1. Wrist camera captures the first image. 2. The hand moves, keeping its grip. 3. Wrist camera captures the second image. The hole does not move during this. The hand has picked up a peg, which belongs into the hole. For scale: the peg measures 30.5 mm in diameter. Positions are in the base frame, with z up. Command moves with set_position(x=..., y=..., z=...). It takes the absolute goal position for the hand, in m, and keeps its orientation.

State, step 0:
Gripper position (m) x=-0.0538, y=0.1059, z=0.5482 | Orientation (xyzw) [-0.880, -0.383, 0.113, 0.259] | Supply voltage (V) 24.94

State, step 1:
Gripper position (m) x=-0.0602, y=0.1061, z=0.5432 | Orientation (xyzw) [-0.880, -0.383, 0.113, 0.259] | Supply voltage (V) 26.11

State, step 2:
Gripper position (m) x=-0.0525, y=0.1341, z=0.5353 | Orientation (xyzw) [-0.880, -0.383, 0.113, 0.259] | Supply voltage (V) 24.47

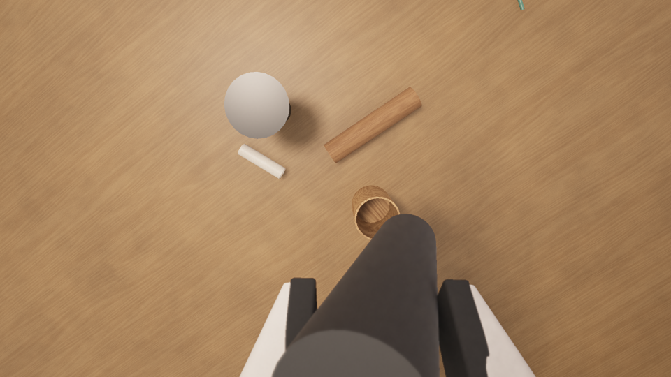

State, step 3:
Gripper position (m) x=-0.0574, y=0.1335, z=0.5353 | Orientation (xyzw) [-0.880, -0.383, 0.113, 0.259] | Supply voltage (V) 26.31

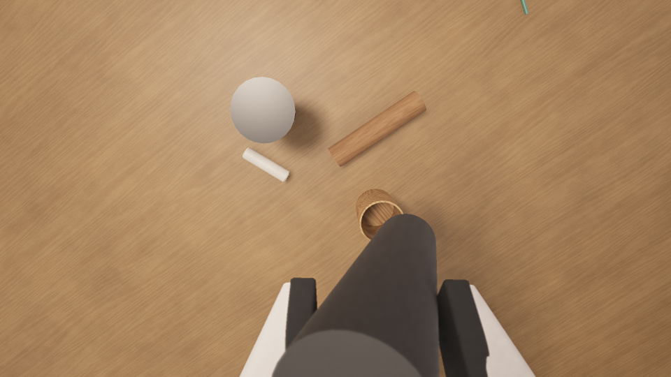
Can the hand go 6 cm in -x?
set_position(x=-0.1174, y=0.1335, z=0.5353)
